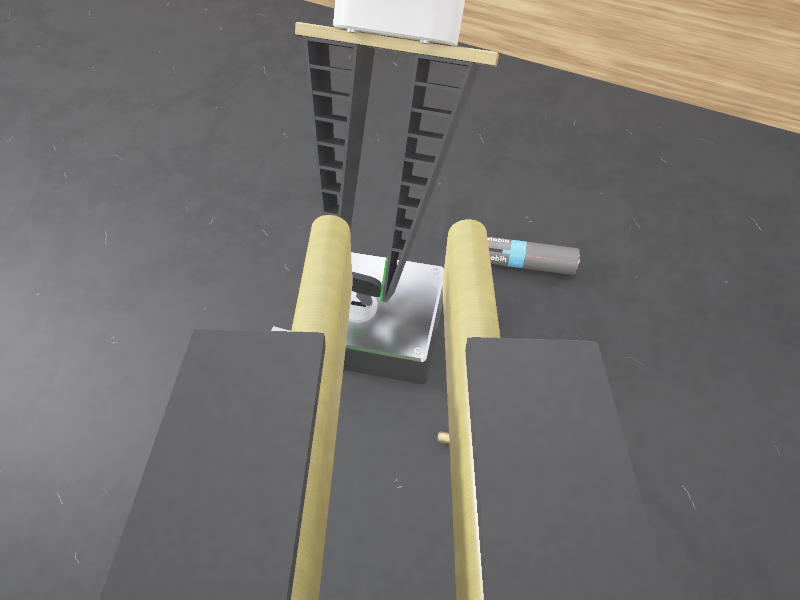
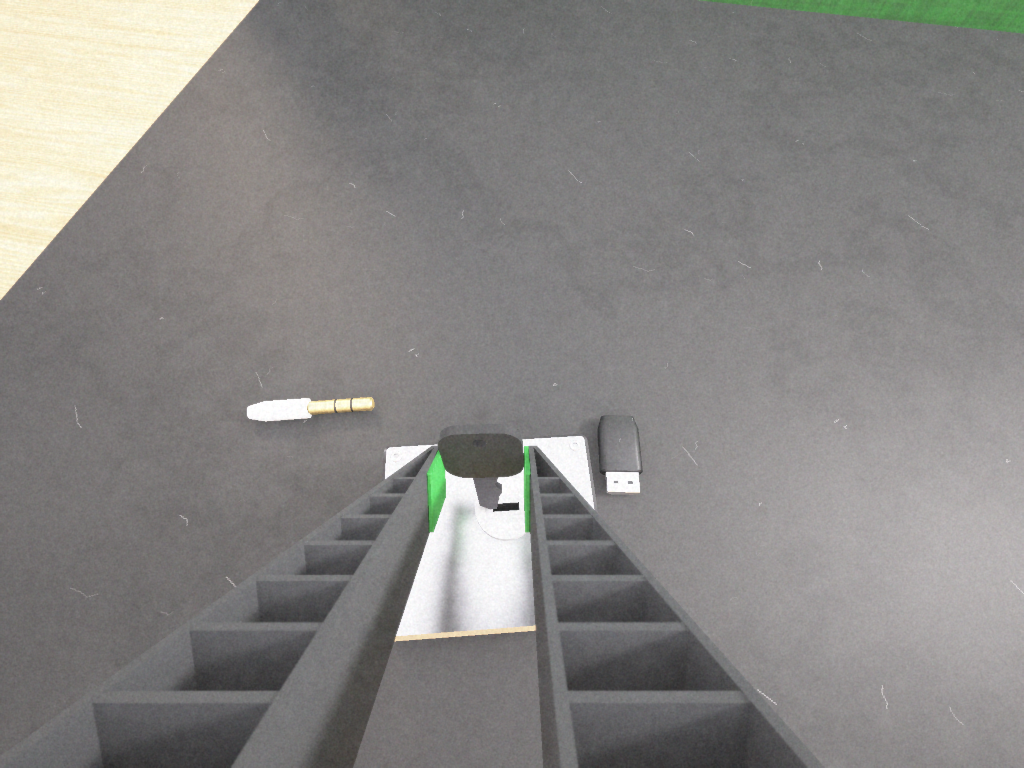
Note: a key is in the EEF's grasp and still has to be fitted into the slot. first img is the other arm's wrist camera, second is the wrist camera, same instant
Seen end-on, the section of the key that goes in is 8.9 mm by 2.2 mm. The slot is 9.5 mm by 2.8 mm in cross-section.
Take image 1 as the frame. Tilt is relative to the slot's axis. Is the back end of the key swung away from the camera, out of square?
No
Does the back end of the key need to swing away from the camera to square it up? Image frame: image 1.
Yes
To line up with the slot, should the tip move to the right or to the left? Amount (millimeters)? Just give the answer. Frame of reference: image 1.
Left, 4 mm
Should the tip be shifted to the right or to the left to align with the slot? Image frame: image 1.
Left
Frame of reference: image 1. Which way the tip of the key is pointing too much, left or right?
It points too much to the right.
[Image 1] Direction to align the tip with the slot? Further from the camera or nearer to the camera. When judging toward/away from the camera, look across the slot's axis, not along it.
Further
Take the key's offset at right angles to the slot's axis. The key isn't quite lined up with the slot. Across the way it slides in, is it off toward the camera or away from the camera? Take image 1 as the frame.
toward
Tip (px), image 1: (365, 303)
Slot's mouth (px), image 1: (358, 303)
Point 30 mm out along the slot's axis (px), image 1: (353, 276)
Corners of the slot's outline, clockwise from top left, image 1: (351, 300), (366, 303), (365, 307), (350, 304)
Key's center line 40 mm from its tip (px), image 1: (358, 280)
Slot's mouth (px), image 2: (505, 507)
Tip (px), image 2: (493, 506)
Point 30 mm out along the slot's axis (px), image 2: (505, 484)
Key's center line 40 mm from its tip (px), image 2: (480, 444)
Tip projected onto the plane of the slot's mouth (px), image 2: (493, 507)
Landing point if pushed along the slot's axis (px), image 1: (365, 305)
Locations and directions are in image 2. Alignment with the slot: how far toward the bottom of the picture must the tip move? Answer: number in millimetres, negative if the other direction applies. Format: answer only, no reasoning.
0
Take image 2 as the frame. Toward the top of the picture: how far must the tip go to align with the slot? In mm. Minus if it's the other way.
0
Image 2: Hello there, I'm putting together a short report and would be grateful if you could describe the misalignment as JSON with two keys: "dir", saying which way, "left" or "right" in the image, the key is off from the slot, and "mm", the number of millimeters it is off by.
{"dir": "left", "mm": 5}
